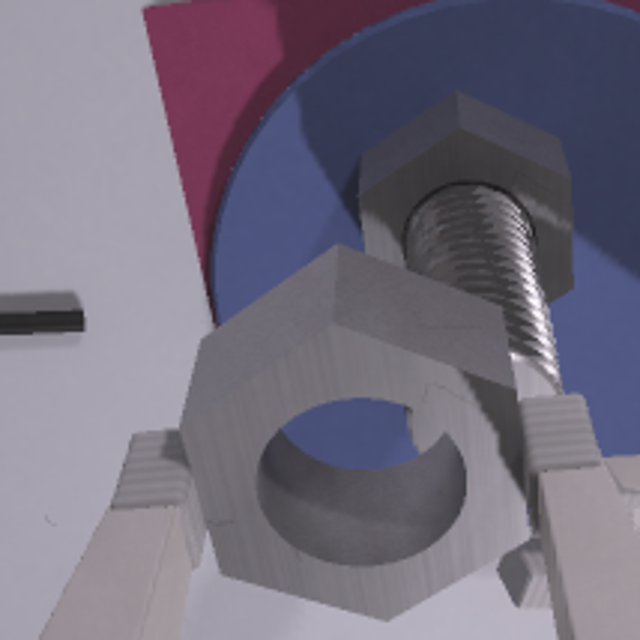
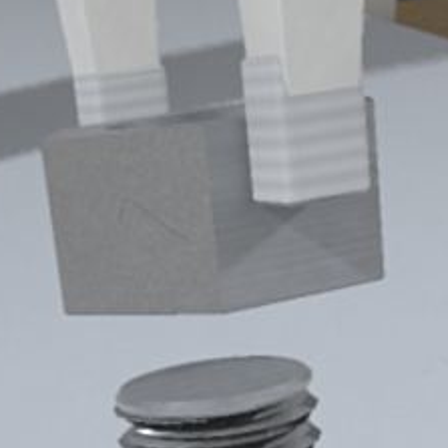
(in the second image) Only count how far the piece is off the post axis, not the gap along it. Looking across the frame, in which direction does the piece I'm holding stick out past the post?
To the right.

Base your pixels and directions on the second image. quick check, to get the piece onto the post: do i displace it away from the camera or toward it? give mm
toward the camera, 20 mm

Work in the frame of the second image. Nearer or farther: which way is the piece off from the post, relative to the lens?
Farther

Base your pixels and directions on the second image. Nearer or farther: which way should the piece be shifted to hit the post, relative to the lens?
Nearer
